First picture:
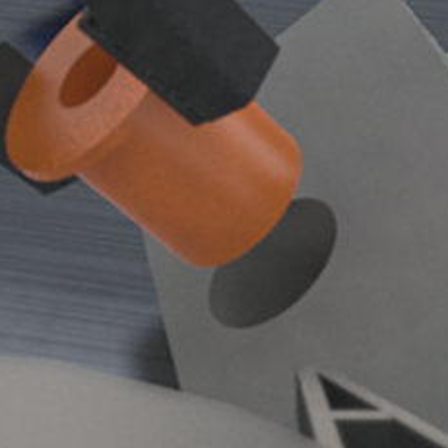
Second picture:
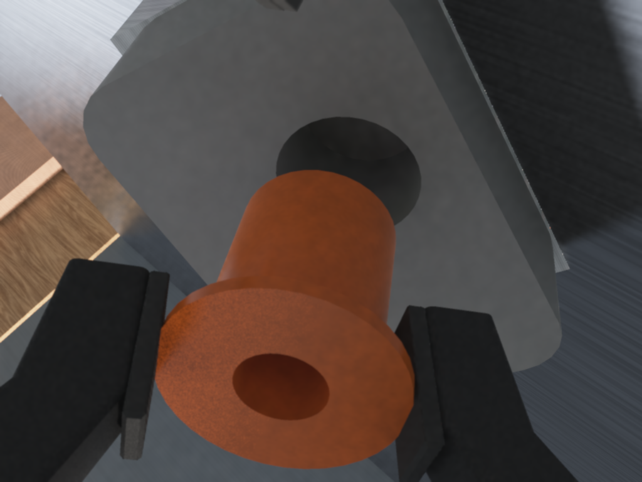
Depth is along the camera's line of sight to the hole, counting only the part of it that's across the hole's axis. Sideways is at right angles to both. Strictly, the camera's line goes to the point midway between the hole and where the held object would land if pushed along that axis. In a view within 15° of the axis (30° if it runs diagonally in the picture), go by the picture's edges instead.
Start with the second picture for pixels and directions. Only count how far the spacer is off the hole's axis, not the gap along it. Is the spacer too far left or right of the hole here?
left
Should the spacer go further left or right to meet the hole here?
right
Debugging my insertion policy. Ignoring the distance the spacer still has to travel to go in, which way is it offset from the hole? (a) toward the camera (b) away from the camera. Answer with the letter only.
b
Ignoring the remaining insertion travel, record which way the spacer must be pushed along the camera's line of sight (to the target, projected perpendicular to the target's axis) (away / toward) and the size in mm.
Toward, 2.0 mm
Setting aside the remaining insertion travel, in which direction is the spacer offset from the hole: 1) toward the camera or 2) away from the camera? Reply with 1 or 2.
2
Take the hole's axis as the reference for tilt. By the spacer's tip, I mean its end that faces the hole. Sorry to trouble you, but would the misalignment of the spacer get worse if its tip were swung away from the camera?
Yes
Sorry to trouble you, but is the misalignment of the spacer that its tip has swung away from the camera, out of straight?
Yes
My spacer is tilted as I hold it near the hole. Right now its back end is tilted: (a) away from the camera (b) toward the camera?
b
